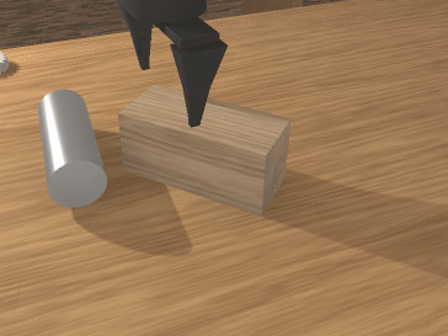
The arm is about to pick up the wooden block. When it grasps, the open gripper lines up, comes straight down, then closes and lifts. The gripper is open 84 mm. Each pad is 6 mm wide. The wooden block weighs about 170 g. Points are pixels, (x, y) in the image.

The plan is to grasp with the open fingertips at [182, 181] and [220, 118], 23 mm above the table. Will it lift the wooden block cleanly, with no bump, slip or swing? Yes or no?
Yes
